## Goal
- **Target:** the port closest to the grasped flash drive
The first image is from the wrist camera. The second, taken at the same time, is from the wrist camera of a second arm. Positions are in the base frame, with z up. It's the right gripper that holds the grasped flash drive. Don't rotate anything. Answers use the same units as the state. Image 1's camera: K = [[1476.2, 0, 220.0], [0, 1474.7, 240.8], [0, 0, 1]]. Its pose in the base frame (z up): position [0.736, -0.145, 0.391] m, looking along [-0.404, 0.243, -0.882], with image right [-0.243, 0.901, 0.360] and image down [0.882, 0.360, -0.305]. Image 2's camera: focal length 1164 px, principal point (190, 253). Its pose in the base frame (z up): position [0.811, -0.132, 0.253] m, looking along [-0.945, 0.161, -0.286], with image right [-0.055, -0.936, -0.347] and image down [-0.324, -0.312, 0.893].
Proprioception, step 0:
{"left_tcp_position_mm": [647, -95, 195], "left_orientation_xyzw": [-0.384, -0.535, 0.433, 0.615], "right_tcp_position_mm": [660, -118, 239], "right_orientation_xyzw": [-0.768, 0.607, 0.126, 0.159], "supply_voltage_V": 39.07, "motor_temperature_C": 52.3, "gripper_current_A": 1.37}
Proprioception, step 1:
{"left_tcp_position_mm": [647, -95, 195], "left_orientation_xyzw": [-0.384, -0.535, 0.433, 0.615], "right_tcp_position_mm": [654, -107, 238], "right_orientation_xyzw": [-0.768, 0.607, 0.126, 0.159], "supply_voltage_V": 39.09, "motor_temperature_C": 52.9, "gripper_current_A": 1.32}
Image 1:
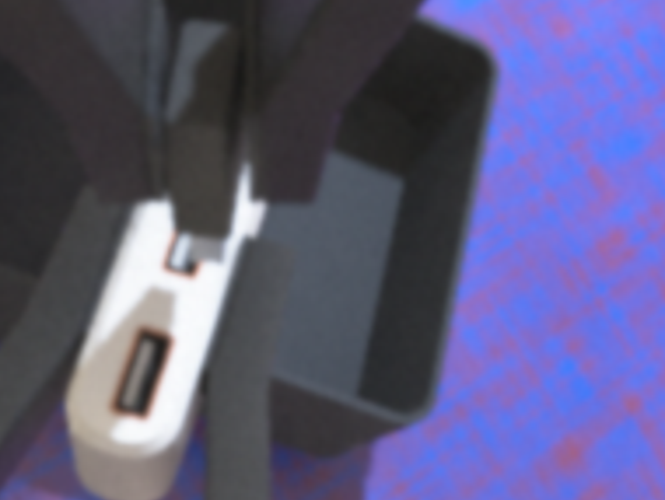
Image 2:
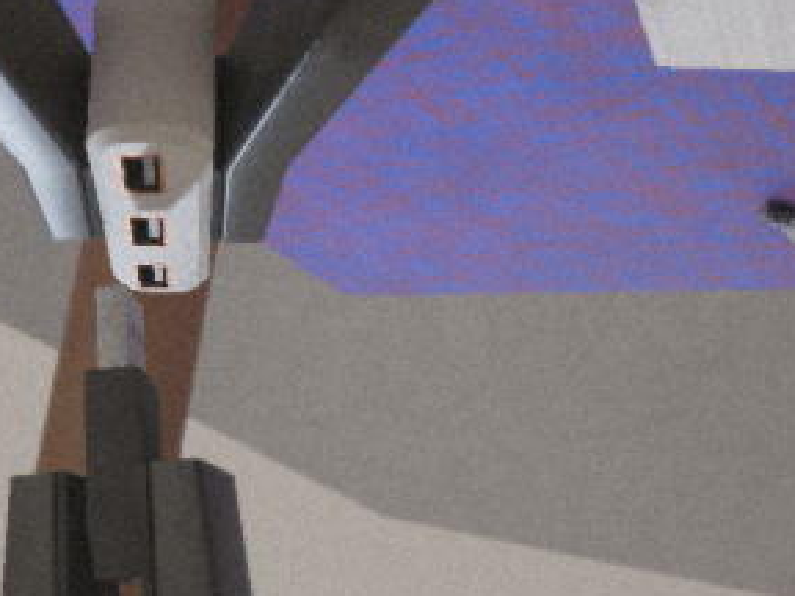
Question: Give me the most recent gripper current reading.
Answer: 1.32 A

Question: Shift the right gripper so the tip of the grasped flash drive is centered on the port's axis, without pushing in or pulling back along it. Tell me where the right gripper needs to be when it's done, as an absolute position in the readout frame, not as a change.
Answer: [652, -110, 237]
